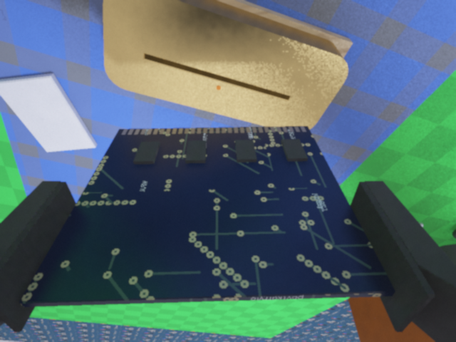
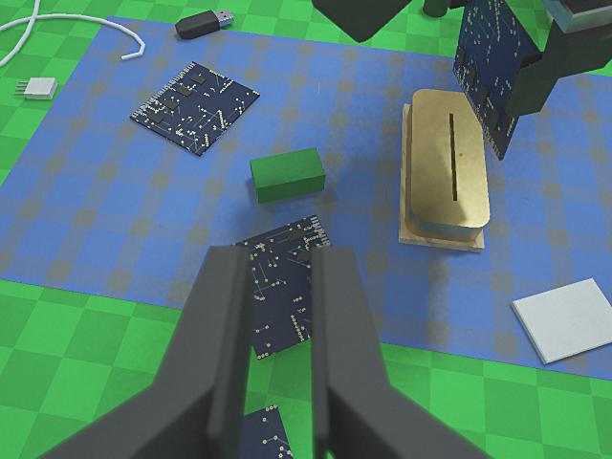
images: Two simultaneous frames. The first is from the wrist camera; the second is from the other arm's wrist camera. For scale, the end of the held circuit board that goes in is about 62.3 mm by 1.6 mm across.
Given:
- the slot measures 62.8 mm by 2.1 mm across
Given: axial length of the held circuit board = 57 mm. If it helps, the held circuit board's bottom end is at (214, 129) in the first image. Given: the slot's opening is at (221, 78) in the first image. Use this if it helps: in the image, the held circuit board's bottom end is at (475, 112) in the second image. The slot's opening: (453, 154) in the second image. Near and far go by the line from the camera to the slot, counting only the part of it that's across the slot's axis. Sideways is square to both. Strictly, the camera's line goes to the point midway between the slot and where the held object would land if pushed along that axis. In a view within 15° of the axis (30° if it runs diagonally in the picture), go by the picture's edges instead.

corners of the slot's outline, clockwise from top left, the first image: (146, 54), (289, 96), (287, 100), (145, 59)
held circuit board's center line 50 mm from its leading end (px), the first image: (211, 261)
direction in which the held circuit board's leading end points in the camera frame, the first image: [-0.03, -0.62, 0.79]
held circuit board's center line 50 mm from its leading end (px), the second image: (500, 20)
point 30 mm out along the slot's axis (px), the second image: (471, 114)
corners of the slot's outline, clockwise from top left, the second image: (449, 113), (453, 114), (457, 199), (453, 199)
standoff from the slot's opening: 33.3 mm
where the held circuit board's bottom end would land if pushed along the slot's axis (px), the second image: (455, 156)
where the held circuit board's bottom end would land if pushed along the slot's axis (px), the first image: (217, 79)
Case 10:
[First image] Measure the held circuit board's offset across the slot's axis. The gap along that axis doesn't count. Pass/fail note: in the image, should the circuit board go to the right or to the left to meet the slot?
To the right
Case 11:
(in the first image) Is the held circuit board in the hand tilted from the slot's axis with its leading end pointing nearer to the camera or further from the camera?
further
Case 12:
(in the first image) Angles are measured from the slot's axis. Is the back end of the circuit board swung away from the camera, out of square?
No
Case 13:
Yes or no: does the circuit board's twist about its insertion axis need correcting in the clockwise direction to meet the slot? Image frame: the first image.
Yes
